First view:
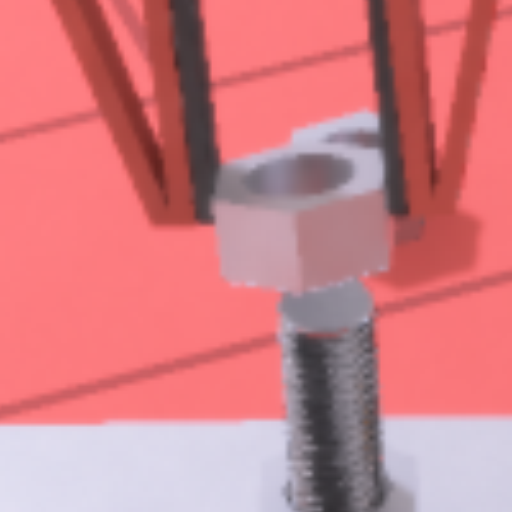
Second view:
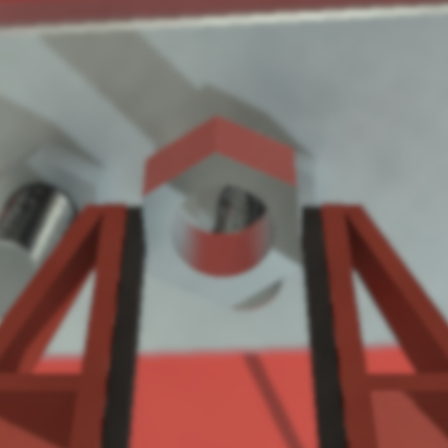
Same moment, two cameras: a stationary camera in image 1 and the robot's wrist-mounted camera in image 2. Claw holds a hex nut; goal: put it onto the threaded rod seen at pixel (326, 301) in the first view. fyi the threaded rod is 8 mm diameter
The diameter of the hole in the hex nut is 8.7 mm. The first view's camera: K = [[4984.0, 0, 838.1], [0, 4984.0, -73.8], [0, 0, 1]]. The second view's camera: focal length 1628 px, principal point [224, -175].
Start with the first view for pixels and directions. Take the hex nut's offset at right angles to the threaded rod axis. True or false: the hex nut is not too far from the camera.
True

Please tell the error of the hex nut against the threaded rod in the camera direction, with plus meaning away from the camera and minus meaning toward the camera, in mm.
-11.6 mm

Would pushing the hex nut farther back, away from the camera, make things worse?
No

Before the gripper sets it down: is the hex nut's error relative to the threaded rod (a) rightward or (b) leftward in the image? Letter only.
b

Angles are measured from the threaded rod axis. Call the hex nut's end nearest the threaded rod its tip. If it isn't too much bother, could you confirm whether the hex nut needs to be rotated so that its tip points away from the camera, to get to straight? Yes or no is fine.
Yes
